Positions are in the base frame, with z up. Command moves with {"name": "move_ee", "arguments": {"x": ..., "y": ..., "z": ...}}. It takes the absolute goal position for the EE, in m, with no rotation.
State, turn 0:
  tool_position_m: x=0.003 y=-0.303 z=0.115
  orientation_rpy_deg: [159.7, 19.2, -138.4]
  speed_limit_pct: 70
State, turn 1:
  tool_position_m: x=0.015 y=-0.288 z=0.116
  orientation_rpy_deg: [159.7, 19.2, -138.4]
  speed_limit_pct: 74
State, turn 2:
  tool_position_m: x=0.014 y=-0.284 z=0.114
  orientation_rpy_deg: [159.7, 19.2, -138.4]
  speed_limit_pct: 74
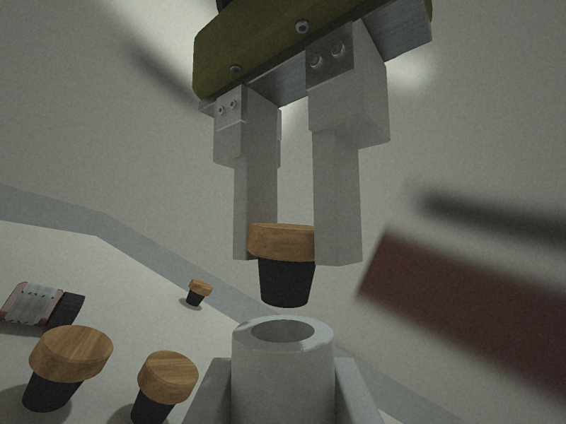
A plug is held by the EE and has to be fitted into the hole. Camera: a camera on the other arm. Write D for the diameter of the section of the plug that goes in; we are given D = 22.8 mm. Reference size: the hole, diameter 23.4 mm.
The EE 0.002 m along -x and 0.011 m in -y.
{"name": "move_ee", "arguments": {"x": 0.012, "y": -0.295, "z": 0.114}}
